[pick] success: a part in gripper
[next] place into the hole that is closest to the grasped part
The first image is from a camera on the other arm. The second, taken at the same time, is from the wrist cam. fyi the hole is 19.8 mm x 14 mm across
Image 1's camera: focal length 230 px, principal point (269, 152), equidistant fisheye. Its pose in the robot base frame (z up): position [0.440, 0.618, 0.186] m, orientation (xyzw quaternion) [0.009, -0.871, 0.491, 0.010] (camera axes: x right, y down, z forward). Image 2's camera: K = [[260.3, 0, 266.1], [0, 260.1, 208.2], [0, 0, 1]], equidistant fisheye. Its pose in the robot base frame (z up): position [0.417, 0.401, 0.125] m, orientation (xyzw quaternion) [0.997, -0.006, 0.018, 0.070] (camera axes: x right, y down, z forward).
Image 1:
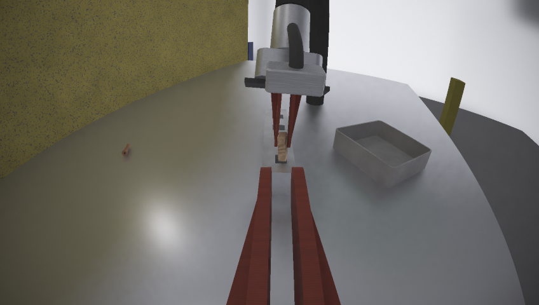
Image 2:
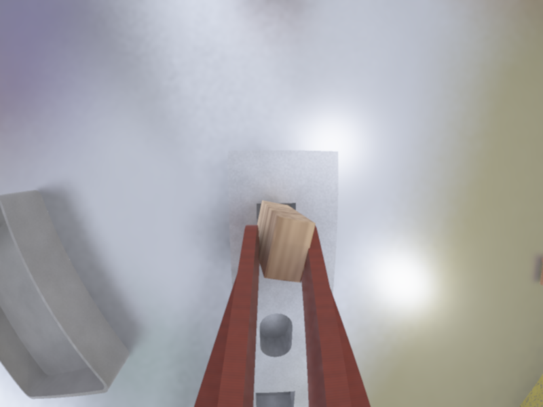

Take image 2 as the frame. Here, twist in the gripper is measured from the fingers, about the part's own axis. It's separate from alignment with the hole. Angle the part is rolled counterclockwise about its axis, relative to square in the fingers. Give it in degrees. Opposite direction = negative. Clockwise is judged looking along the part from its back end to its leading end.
-12
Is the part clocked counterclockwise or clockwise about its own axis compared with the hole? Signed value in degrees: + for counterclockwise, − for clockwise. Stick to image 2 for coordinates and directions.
-12
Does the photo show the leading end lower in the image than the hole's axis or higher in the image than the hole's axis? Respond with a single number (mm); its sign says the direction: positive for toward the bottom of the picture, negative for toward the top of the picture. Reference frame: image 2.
-3
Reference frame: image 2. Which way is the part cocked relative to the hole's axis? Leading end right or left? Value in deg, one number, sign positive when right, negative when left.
-5
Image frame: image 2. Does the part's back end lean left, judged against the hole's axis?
no
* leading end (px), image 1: (283, 158)
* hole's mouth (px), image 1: (280, 158)
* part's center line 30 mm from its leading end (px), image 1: (282, 136)
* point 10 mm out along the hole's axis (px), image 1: (281, 152)
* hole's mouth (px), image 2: (276, 230)
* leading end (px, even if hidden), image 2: (270, 223)
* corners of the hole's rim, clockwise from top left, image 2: (256, 203), (296, 202), (295, 256), (257, 257)
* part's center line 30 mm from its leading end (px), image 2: (288, 249)
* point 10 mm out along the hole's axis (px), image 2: (278, 237)
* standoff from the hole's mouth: 3 mm
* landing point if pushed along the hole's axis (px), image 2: (269, 221)
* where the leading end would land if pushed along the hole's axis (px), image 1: (282, 160)
